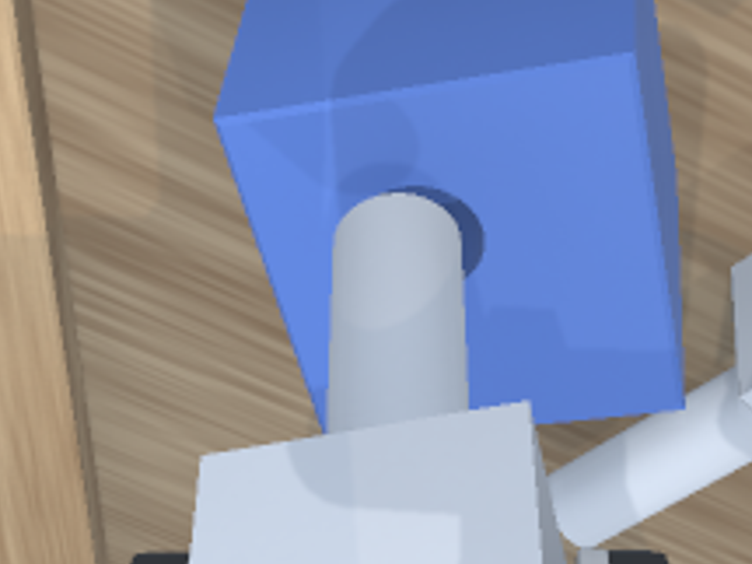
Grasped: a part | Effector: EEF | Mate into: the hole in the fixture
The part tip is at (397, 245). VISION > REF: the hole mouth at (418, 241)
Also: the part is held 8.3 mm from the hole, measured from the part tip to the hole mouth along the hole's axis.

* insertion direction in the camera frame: [0.13, -0.73, 0.67]

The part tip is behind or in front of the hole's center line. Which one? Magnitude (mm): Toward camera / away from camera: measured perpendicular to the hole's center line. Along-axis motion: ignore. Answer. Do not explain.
in front, 5.8 mm

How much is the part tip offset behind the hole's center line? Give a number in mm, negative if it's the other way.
-5.8
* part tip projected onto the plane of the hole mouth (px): (406, 182)
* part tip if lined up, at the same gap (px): (409, 304)
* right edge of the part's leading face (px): (460, 250)

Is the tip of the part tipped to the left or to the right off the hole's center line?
left

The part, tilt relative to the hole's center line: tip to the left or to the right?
left
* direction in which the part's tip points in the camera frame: [0.03, -0.73, 0.68]
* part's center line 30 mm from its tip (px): (398, 525)
